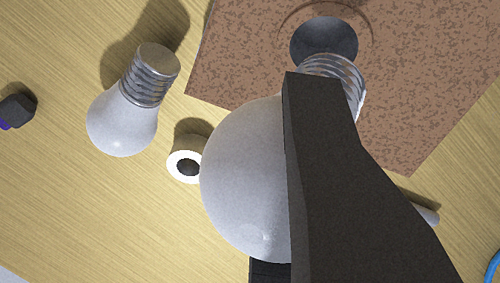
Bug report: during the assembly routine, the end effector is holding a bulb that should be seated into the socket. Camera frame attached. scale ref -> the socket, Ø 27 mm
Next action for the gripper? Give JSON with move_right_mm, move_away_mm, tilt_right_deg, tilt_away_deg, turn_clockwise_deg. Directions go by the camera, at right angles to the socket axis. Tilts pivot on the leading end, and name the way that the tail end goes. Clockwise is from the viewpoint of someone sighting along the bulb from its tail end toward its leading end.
{"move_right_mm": -1.3, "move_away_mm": -0.4, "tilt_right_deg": 15, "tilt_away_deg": 6, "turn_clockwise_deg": 0}

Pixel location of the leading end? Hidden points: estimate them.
[328, 85]

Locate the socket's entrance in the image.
[323, 48]

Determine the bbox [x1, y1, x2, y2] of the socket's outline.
[289, 16, 358, 77]

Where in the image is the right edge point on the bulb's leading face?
[363, 86]

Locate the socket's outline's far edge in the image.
[325, 77]

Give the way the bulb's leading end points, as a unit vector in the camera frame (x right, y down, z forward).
[0.40, -0.49, 0.77]

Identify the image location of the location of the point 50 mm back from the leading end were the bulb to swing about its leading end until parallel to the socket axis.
[335, 188]

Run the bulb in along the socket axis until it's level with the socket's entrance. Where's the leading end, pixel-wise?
[326, 48]

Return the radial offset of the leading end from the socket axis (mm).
1.3 mm
